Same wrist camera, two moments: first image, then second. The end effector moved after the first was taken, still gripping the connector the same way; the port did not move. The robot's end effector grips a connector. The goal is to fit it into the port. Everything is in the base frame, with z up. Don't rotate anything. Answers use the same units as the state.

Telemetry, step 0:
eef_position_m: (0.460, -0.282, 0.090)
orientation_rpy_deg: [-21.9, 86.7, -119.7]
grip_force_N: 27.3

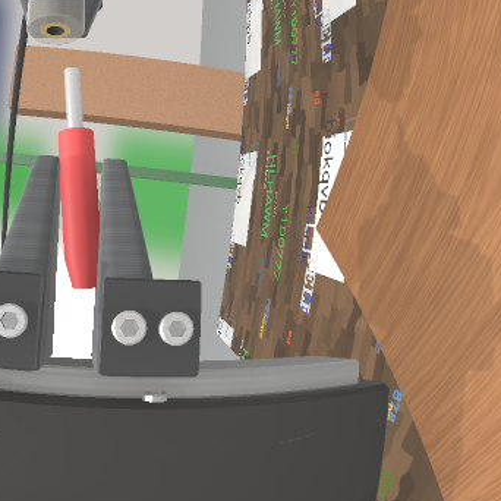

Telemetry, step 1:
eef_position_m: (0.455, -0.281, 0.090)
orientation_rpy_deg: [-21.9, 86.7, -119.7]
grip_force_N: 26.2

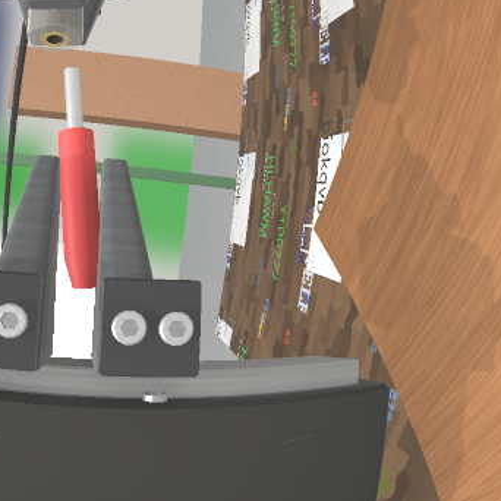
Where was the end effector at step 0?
(0.460, -0.282, 0.090)
